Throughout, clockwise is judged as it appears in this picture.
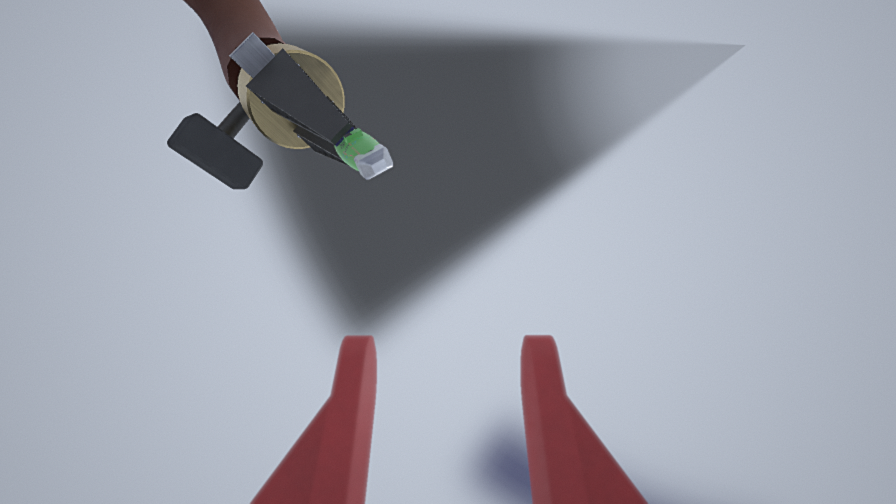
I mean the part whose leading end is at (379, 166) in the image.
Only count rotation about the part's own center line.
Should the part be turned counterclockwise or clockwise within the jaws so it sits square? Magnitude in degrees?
18° counterclockwise
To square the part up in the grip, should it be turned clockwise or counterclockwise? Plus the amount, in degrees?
18° counterclockwise
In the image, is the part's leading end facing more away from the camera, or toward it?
toward
